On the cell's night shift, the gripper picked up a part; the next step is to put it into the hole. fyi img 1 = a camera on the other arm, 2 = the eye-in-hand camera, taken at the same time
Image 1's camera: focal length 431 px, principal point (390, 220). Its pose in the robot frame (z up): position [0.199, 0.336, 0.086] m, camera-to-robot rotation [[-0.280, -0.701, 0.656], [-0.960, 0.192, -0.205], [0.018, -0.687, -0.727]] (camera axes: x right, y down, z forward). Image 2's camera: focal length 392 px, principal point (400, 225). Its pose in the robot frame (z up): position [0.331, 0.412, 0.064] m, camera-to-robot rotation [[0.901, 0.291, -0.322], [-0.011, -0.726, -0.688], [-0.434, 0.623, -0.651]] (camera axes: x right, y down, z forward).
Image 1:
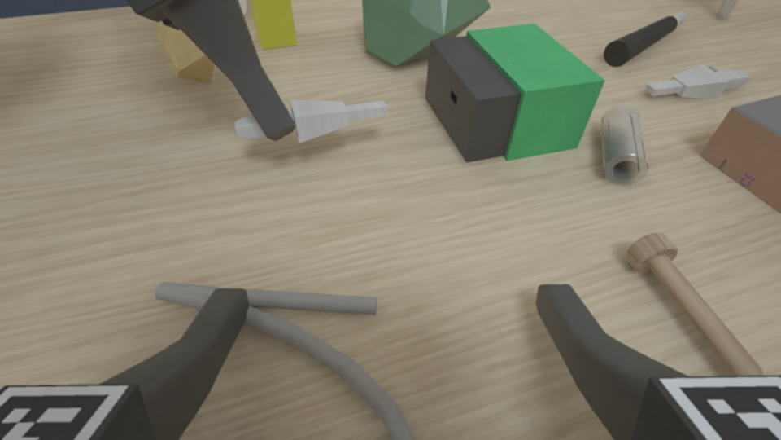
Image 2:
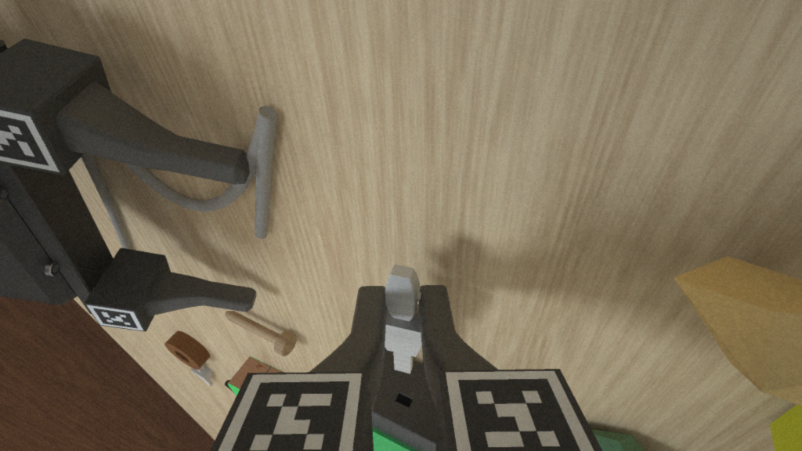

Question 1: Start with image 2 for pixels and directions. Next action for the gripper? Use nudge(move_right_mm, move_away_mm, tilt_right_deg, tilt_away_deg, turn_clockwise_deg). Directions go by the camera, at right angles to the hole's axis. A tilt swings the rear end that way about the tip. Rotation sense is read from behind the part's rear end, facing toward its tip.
nudge(0.0, 0.0, 0, 0, 11)

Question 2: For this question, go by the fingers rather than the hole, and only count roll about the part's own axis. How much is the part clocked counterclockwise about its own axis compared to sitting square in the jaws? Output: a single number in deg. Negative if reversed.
-16
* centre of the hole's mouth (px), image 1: (453, 97)
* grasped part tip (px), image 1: (385, 107)
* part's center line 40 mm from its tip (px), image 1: (248, 127)
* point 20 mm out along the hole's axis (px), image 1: (391, 106)
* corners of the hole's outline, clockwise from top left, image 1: (450, 89), (456, 97), (455, 106), (449, 97)
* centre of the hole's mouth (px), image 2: (403, 399)
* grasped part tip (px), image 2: (403, 367)
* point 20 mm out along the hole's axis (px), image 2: (403, 371)
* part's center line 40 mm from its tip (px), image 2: (402, 280)
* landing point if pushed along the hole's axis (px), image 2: (404, 399)
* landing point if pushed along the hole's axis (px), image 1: (453, 97)
